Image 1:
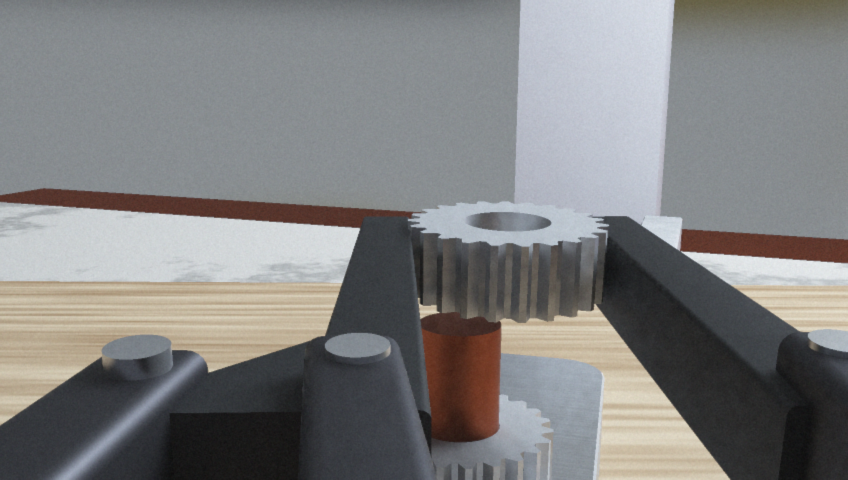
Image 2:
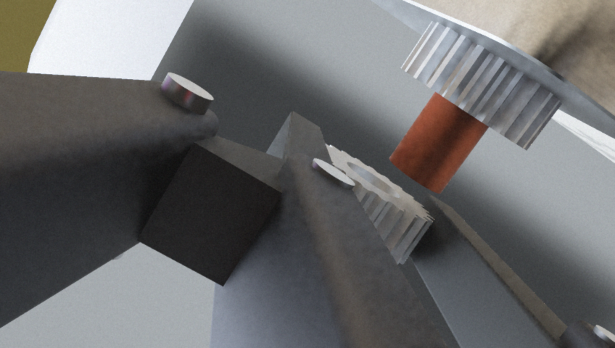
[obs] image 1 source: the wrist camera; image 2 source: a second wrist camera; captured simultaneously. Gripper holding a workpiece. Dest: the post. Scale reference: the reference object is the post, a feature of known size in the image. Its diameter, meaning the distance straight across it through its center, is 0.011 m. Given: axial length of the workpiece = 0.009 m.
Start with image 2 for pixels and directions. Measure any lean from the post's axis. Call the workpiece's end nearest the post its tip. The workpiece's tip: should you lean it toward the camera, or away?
toward

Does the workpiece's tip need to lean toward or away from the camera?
It needs to lean toward the camera.

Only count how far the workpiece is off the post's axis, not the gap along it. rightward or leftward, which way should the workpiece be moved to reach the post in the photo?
rightward

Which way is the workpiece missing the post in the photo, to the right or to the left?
It's missing it to the left.

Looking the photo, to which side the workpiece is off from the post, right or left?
Left

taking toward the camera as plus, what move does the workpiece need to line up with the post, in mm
-1.8 mm

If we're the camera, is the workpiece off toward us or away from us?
toward us
